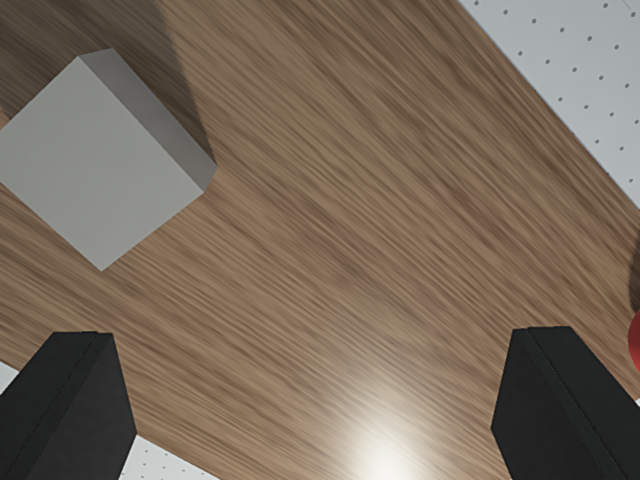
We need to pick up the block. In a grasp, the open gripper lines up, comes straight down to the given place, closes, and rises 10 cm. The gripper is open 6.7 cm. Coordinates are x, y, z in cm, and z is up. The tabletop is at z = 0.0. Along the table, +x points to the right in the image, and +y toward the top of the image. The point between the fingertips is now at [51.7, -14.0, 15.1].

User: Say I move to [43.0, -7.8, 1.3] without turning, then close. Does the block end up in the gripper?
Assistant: No.

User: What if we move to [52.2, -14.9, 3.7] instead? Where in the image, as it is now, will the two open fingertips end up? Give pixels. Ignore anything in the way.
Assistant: [243, 197] and [408, 196]

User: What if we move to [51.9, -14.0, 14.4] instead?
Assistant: [150, 358] and [497, 354]

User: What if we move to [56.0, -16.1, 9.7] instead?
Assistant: [344, 304] and [563, 302]

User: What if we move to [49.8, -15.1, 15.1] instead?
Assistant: [34, 429] and [389, 424]

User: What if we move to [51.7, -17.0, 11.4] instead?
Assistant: [193, 371] and [433, 368]

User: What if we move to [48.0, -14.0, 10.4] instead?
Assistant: [47, 258] and [298, 256]
